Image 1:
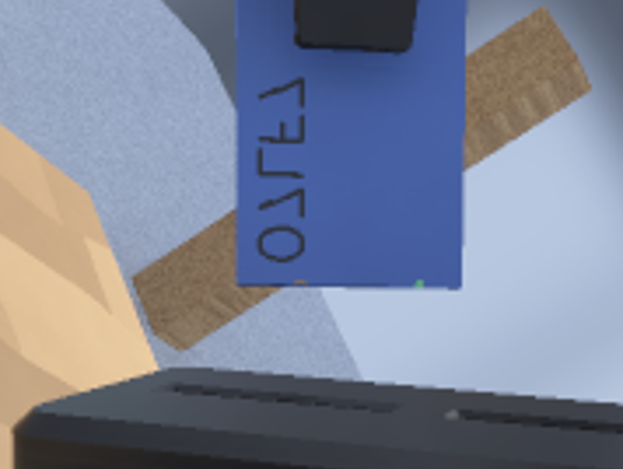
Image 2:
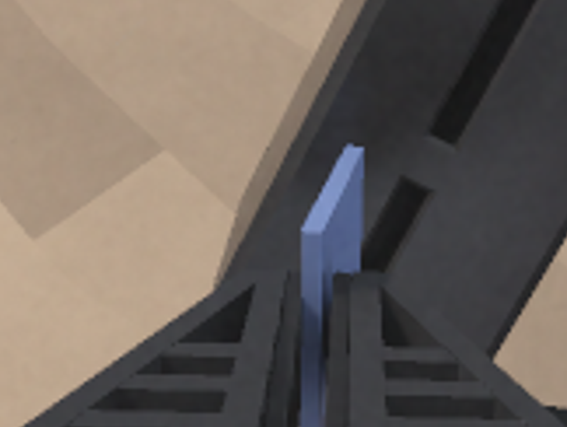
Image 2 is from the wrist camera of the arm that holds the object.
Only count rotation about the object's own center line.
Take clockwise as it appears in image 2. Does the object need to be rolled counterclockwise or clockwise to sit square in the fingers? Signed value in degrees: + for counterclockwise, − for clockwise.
0
